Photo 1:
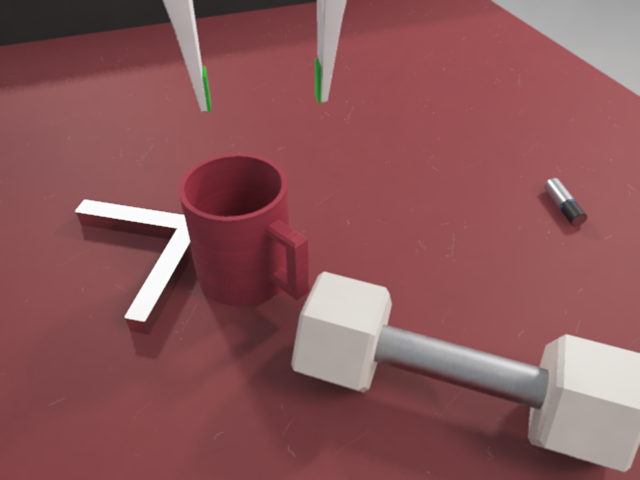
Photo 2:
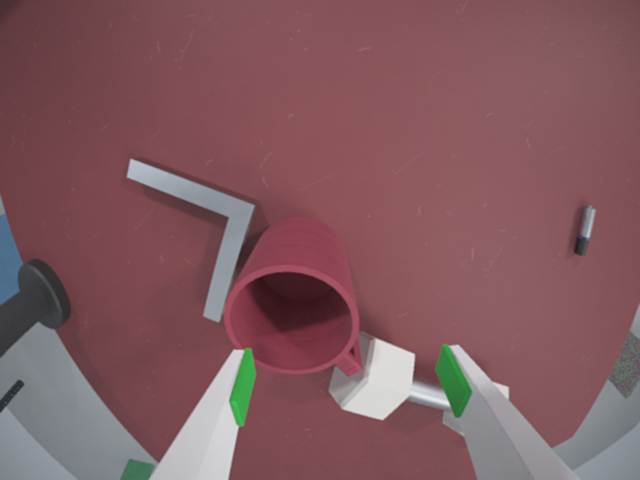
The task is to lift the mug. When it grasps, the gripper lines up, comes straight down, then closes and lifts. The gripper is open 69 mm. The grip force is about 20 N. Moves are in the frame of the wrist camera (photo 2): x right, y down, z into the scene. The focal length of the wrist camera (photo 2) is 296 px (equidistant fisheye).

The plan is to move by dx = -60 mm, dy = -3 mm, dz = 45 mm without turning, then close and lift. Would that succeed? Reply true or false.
false

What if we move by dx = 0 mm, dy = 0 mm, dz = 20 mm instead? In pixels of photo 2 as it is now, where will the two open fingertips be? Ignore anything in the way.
(263, 343) and (421, 340)

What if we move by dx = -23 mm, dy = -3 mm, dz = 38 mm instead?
(224, 323) and (364, 325)
